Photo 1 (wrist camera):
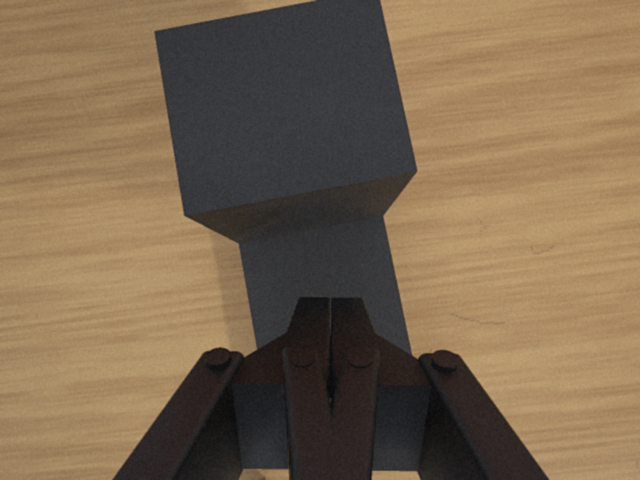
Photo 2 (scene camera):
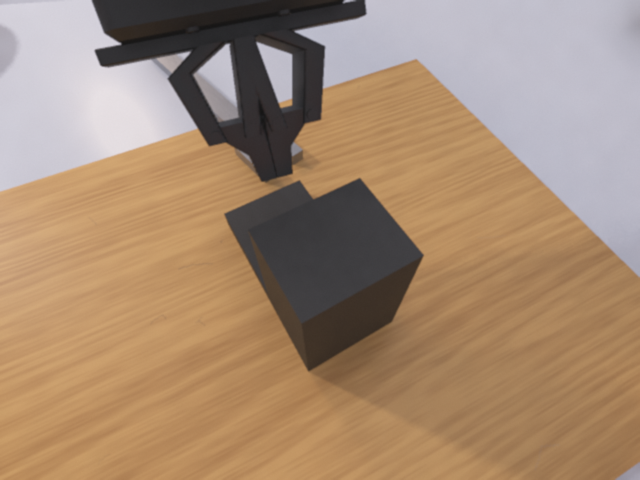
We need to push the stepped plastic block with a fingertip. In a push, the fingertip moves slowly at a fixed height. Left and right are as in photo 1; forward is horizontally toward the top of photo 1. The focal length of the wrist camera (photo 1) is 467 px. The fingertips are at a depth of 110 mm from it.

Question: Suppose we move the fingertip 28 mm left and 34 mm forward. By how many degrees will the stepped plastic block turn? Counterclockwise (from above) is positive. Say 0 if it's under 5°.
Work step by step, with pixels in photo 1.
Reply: The push goes from (330, 337) to (214, 196).
In photo 1, it goes mostly up.
The center of mass is at (301, 183). Projected to the push's height, it's at (295, 157).
The push's line passes left of the center of mass.
Pushing up, left of the center of mass, turns it clockwise.
Answer: -20
